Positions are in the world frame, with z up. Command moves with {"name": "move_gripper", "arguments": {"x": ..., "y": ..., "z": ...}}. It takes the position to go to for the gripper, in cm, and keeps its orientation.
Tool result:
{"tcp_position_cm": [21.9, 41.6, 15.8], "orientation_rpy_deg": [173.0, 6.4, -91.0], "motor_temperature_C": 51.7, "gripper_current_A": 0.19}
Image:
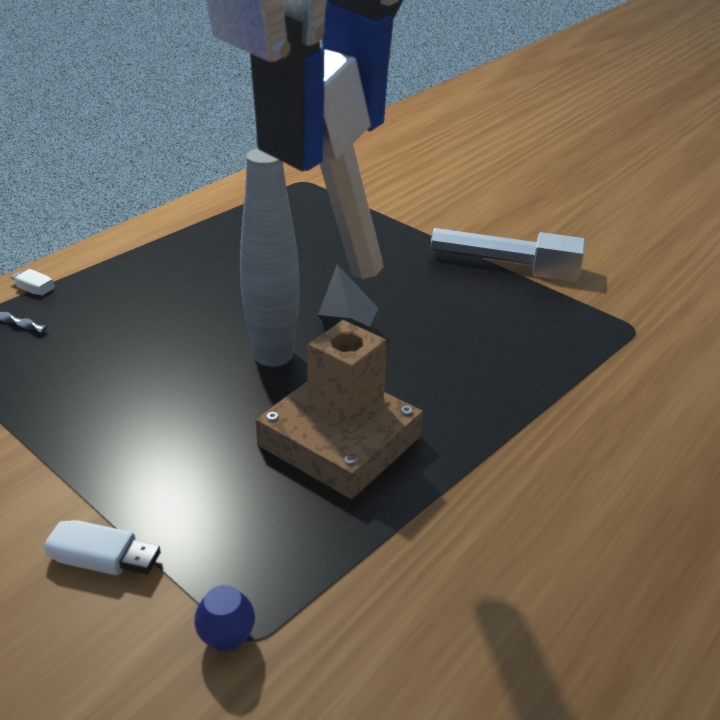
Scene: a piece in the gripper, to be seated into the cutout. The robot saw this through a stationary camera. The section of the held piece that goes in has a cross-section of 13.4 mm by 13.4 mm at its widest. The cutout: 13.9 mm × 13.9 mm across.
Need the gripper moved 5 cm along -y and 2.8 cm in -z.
{"name": "move_gripper", "arguments": {"x": 21.9, "y": 36.6, "z": 13.0}}

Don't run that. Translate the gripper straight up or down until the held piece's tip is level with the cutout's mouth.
{"name": "move_gripper", "arguments": {"x": 21.9, "y": 41.6, "z": 11.6}}

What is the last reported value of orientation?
[173.0, 6.4, -91.0]
